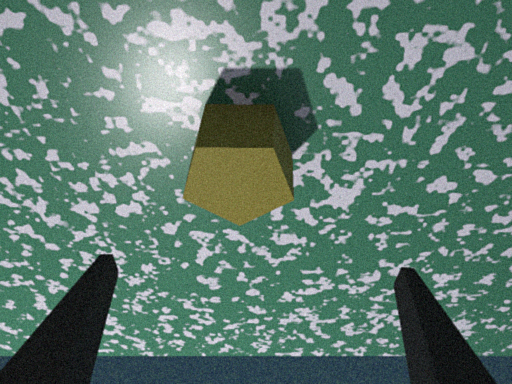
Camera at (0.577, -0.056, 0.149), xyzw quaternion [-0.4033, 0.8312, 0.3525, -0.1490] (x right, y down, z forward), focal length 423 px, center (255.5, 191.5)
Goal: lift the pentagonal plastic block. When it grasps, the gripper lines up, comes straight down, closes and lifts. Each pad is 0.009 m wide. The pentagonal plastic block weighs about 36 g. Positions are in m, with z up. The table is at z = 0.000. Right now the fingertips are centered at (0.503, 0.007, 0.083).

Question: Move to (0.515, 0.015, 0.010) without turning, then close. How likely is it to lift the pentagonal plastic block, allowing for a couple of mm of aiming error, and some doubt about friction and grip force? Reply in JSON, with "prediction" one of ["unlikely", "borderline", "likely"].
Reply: {"prediction": "borderline"}

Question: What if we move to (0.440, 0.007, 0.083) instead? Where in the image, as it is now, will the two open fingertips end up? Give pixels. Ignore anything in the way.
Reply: (260, 347) and (478, 357)

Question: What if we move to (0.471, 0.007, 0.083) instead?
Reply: (198, 311) and (444, 322)

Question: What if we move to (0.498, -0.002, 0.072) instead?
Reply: (160, 230) and (429, 242)

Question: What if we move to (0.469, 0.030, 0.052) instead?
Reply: (170, 259) and (365, 268)

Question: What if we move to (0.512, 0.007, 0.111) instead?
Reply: (49, 350) and (405, 367)

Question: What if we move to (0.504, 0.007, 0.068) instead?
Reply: (126, 220) and (386, 231)
